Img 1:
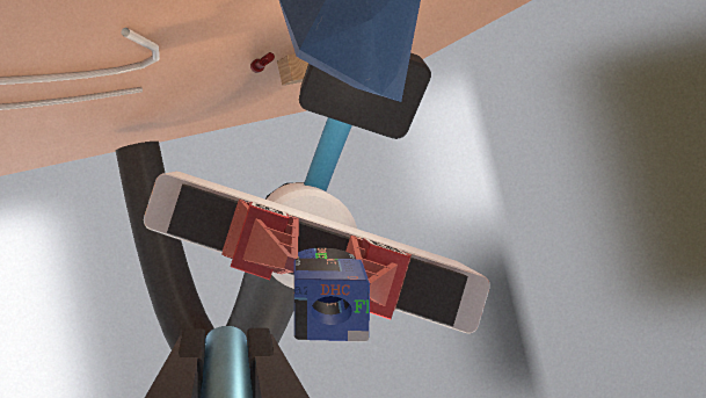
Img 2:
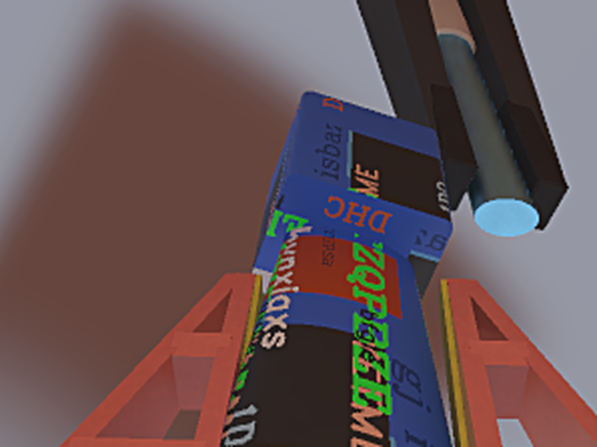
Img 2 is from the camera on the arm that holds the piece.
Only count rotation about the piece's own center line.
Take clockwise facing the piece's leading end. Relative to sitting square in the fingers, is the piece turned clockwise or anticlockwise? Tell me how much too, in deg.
anticlockwise, 18°
